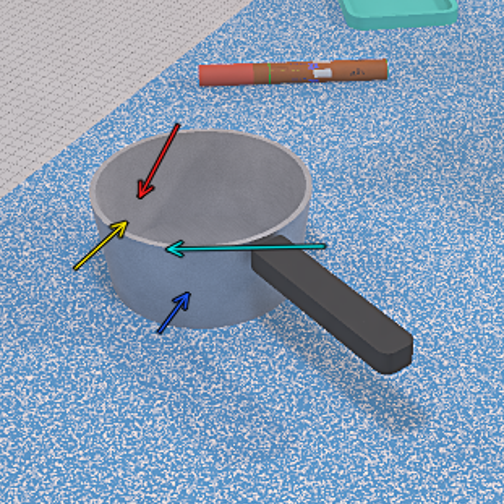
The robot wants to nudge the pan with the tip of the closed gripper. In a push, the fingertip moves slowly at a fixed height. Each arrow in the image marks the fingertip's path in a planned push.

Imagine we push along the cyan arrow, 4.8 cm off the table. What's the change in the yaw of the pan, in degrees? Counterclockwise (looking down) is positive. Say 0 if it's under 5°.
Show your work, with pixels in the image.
The push goes from [323, 246] to [168, 249].
In the image, it goes mostly left.
The center of mass is at [211, 243]. Projected to the push's height, it's at [210, 210].
The push's line passes below the center of mass.
Pushing left, below the center of mass, turns it clockwise.
Answer: -44
